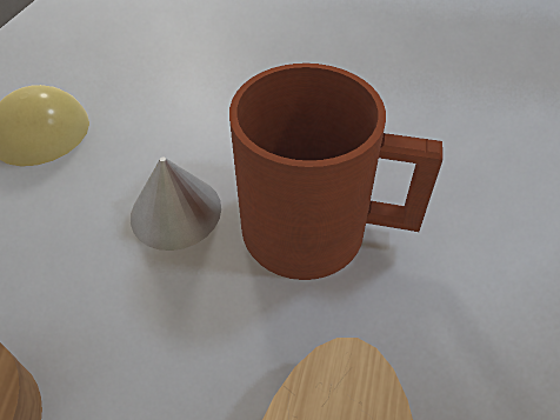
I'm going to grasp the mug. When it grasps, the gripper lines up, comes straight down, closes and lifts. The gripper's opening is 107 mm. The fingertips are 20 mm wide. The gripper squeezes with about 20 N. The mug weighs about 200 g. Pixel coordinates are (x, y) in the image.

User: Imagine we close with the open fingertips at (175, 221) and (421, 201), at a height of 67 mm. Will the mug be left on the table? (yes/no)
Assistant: yes
